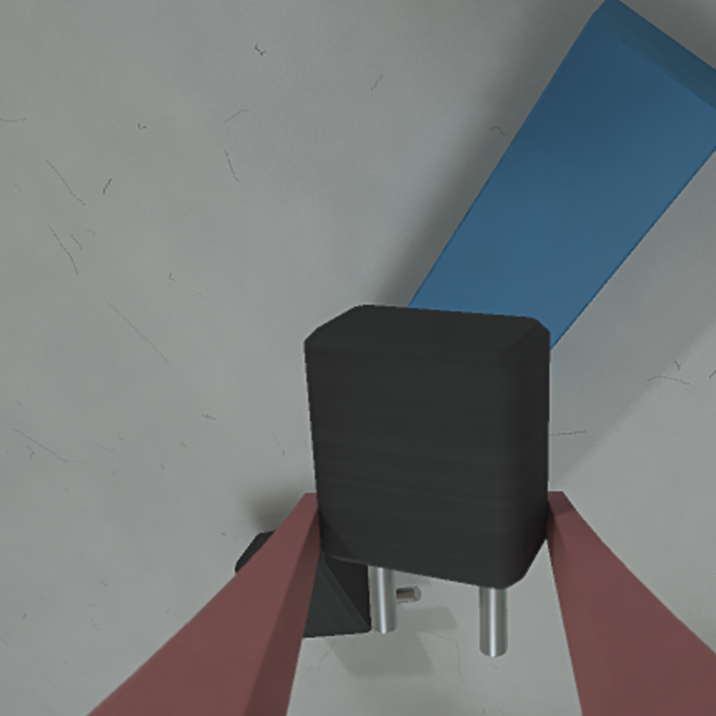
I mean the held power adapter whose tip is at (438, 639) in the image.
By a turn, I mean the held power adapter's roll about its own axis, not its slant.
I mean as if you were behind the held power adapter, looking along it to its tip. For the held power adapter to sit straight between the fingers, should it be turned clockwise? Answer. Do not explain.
No
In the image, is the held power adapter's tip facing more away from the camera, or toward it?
Away
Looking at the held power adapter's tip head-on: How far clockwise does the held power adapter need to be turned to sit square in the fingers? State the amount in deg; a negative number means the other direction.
+22
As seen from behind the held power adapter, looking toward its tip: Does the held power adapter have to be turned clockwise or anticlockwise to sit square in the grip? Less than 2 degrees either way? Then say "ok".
Anticlockwise
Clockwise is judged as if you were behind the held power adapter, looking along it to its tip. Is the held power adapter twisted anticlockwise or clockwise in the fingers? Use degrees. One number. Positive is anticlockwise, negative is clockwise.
-22
